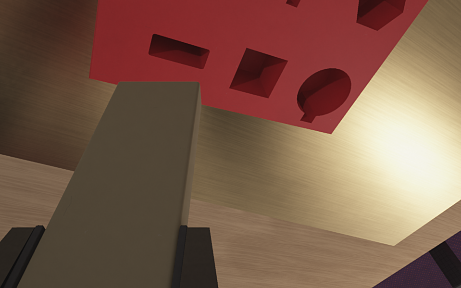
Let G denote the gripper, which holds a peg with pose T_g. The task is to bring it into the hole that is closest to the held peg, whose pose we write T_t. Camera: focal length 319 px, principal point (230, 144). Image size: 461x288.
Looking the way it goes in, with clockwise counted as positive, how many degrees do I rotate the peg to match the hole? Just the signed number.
+21

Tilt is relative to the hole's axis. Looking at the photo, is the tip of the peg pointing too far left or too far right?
It's pointing too far right.

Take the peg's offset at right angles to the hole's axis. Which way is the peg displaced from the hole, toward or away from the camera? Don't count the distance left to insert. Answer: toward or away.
toward

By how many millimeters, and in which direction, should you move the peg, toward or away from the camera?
8 mm away from the camera

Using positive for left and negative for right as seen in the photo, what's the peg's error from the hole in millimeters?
+8 mm
